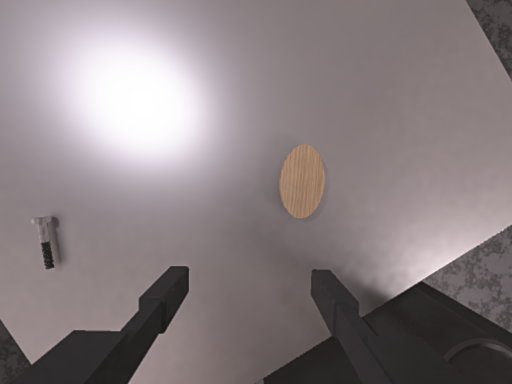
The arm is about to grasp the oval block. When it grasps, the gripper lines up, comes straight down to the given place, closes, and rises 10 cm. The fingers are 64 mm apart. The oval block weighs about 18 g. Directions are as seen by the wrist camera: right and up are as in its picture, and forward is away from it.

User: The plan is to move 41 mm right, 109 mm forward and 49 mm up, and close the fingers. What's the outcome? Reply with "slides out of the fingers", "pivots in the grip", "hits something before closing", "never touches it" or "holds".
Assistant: holds

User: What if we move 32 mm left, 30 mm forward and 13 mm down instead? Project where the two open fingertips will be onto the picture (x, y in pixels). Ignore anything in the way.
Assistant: (152, 283) and (251, 285)

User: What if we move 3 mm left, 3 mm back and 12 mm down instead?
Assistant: (182, 305) and (307, 308)

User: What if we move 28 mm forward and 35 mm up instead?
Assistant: (201, 209) and (301, 211)

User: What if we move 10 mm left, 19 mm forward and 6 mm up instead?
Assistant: (181, 258) and (287, 261)

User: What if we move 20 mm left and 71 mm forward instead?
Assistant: (188, 248) and (266, 250)

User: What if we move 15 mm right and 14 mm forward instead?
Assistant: (221, 271) and (331, 274)

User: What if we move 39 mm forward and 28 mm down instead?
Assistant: (204, 301) and (298, 303)
